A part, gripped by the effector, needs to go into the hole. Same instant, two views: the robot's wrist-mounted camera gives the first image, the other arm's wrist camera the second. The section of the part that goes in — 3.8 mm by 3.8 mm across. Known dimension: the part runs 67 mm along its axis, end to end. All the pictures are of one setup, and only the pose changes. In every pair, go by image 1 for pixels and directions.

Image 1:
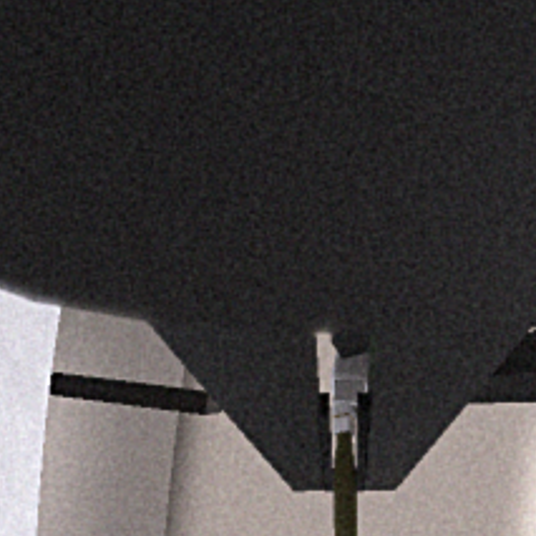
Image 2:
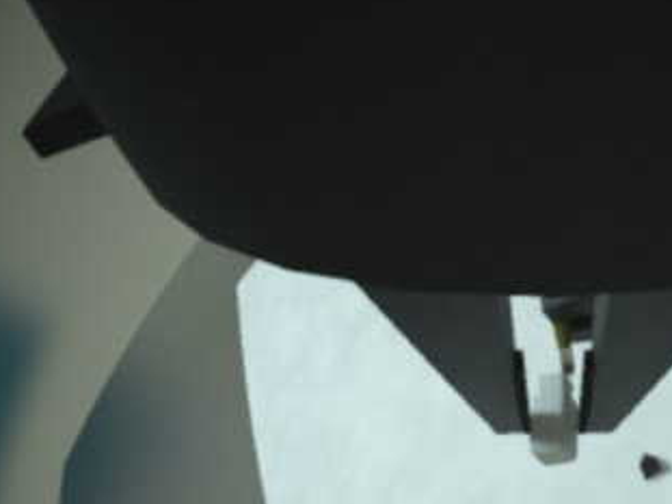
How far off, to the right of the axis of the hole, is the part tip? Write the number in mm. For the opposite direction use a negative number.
-1.2

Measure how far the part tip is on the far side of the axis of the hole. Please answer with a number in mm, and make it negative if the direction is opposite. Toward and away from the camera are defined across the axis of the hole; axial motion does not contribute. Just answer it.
-3.4

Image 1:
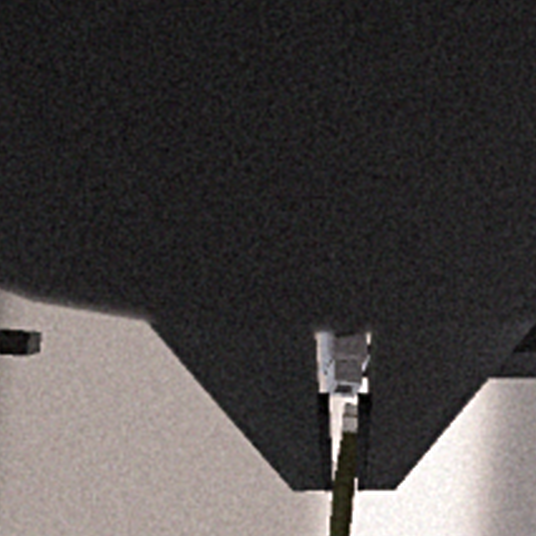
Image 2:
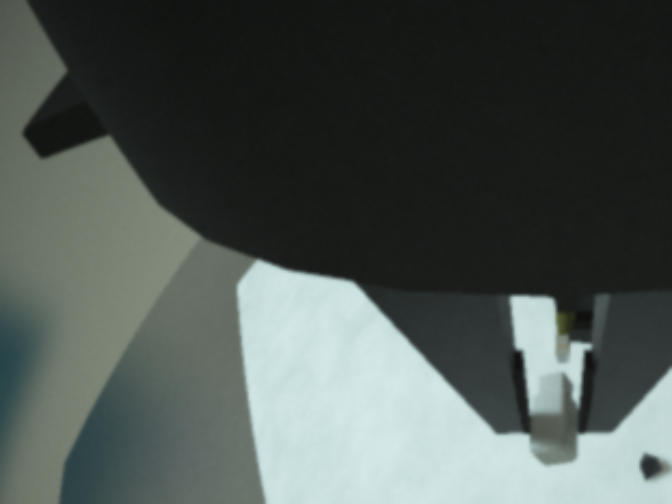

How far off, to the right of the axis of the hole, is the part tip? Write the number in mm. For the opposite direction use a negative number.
+1.8

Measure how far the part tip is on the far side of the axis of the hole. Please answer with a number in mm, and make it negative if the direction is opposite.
-1.8

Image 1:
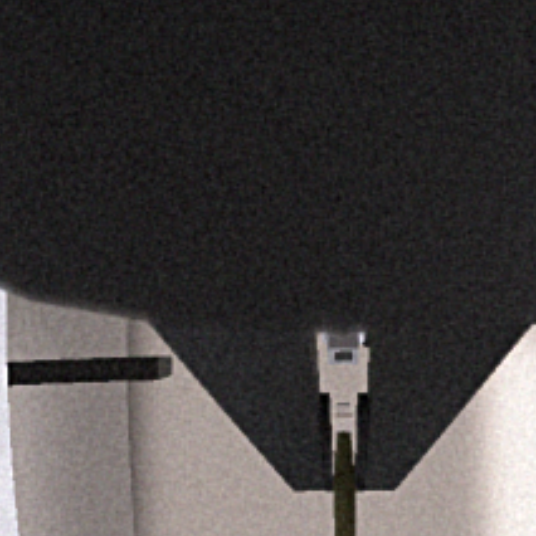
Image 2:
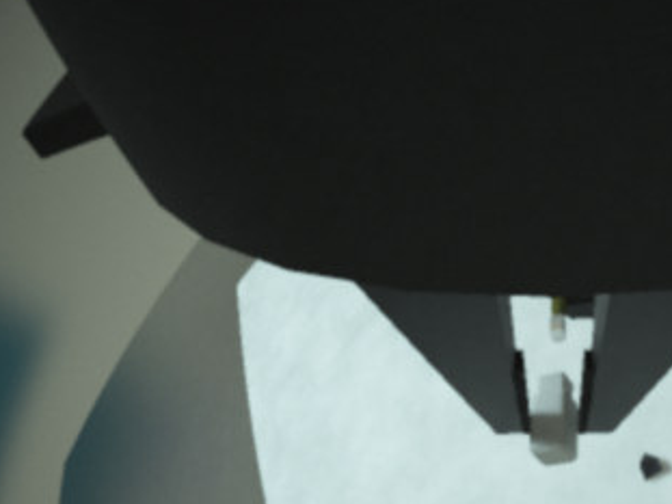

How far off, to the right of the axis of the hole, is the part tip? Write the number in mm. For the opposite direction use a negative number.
0.0

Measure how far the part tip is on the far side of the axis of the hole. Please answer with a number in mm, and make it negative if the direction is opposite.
0.0

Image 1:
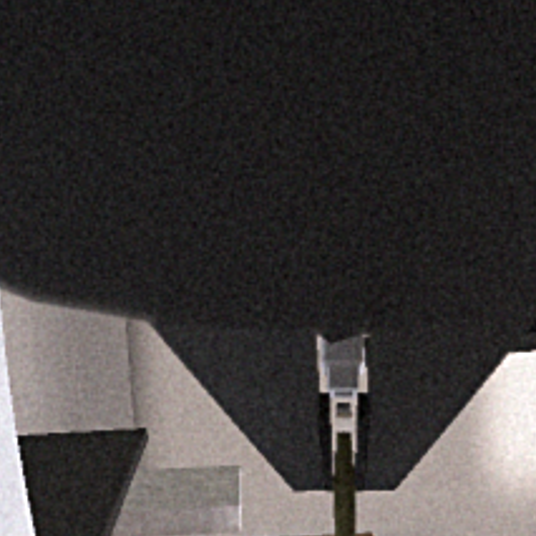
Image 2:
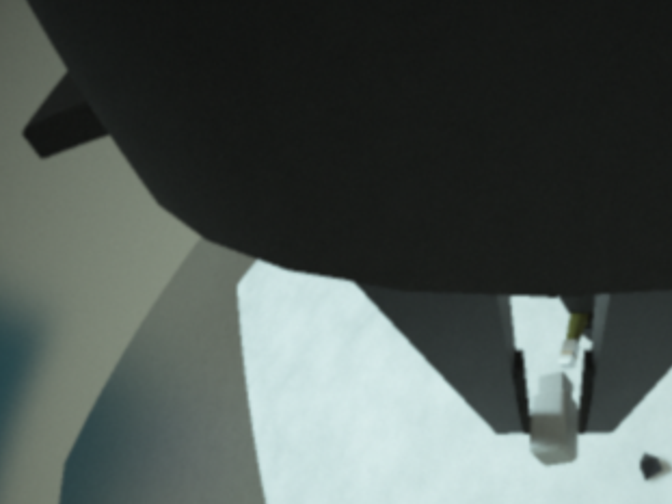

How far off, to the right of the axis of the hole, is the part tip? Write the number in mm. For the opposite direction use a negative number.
+0.1

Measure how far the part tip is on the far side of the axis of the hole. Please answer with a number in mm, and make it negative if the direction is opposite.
-3.0

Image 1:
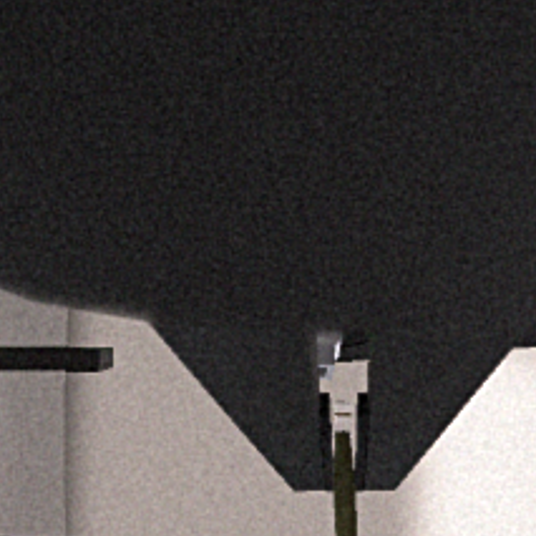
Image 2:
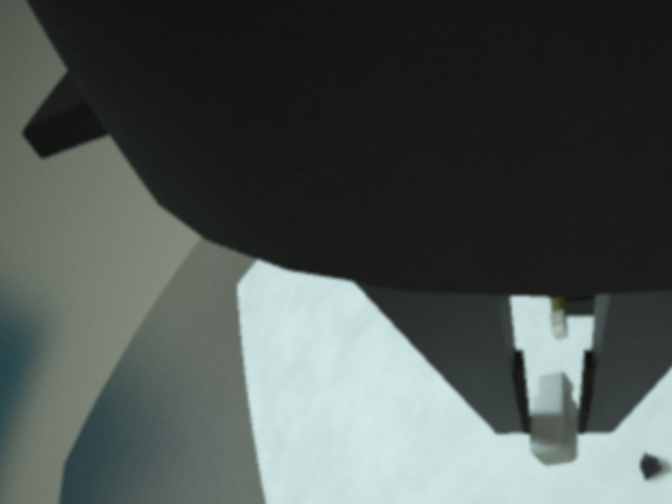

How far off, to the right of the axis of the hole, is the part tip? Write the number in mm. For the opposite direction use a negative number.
+5.8

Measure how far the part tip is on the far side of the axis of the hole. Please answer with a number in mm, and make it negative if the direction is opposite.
-2.6

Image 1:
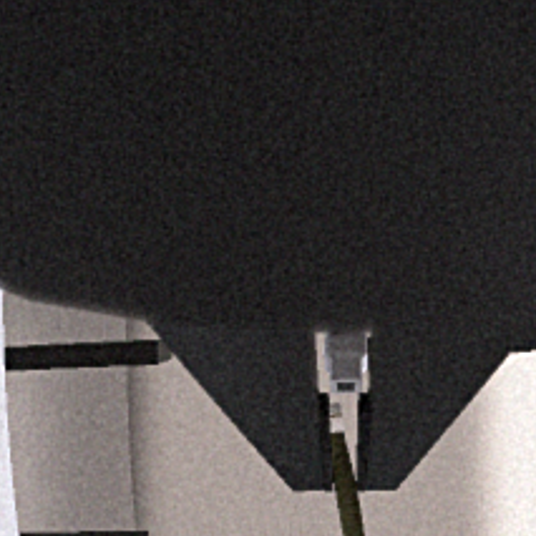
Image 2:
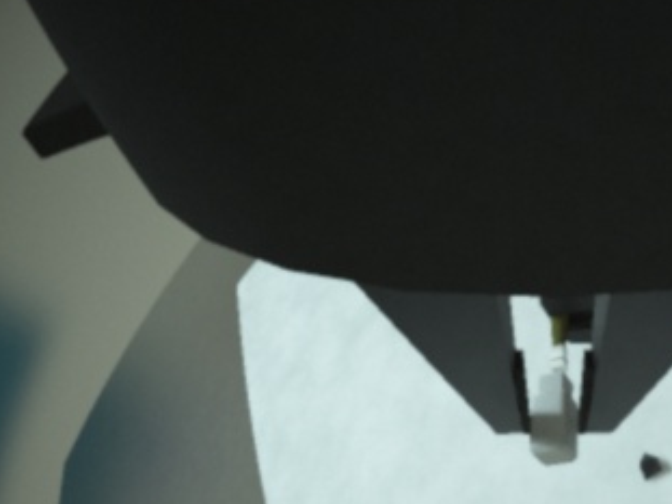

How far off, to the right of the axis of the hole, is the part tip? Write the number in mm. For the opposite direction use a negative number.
-3.5

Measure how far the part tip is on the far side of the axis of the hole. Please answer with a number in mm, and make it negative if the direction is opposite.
+0.7
